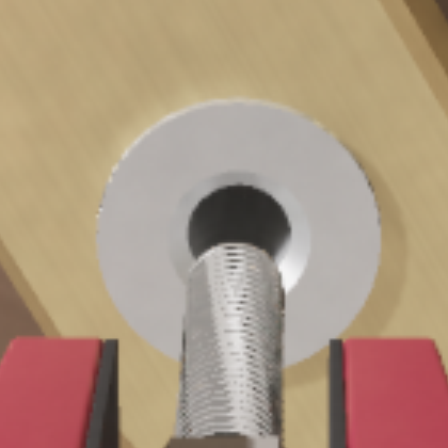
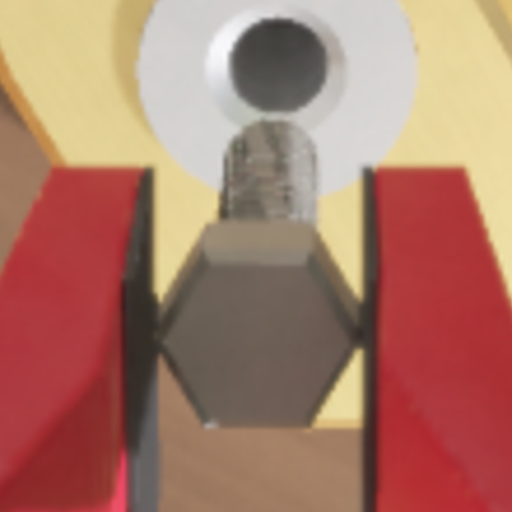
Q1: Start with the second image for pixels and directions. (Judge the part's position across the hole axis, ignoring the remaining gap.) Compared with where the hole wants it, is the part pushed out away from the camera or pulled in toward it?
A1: Pushed out
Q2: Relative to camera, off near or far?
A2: Far
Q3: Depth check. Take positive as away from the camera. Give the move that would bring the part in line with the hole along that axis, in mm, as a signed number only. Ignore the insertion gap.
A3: -1.5
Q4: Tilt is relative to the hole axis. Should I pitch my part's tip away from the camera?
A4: No.
